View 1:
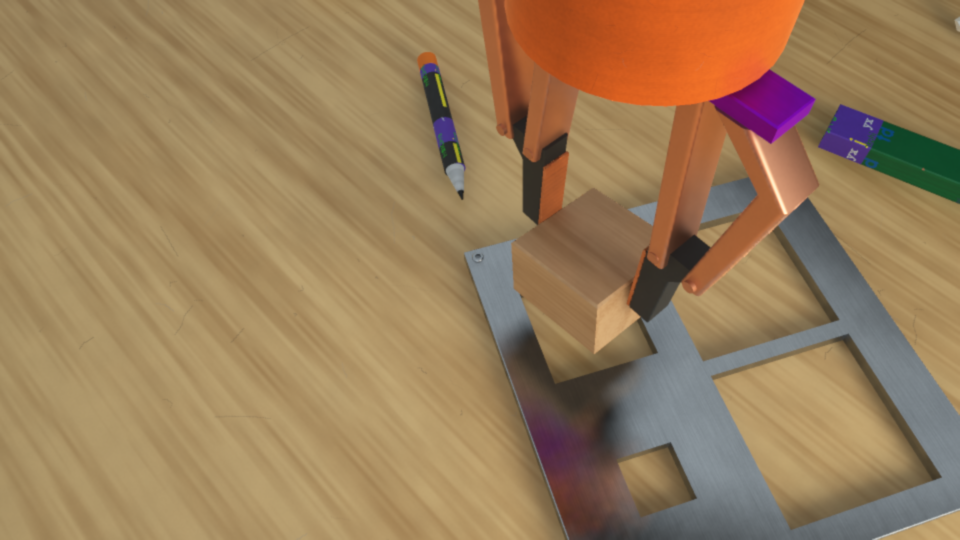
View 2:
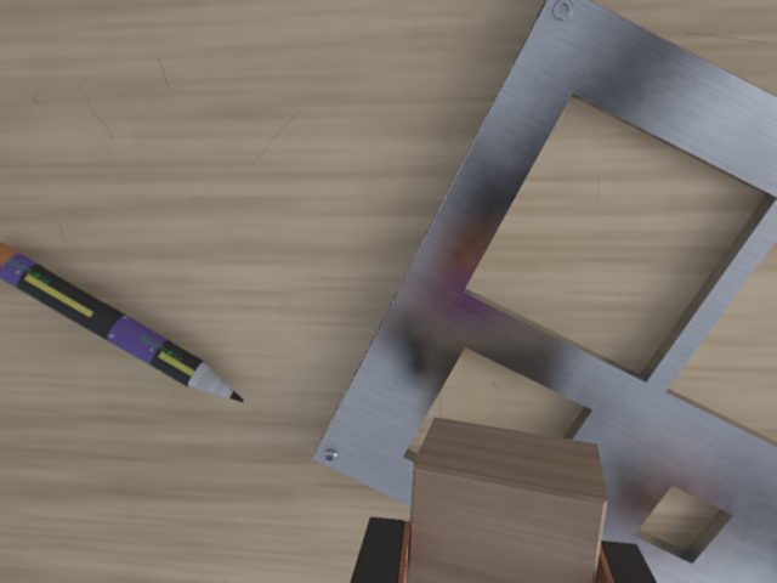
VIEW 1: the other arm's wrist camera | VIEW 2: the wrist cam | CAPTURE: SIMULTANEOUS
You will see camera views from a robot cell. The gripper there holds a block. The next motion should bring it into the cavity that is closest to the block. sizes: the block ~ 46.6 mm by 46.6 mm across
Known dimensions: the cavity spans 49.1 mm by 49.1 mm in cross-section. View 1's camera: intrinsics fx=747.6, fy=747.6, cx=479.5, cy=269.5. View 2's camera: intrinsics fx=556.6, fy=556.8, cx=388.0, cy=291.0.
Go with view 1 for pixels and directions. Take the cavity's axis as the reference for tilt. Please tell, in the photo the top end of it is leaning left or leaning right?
left
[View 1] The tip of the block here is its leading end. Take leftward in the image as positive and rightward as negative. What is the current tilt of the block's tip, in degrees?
-6°
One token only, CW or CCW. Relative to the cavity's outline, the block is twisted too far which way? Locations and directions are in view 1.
CCW
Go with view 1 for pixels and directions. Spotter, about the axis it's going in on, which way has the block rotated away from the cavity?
Counterclockwise
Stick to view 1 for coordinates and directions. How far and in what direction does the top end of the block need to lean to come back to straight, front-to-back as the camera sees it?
8° toward the camera
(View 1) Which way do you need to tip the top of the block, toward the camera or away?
toward
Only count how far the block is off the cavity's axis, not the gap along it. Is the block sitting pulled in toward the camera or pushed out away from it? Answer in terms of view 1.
Pulled in toward the camera, 3.1 mm.
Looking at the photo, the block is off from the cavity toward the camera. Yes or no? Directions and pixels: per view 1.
Yes
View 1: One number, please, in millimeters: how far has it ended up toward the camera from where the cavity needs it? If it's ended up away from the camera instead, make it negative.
+3.1 mm
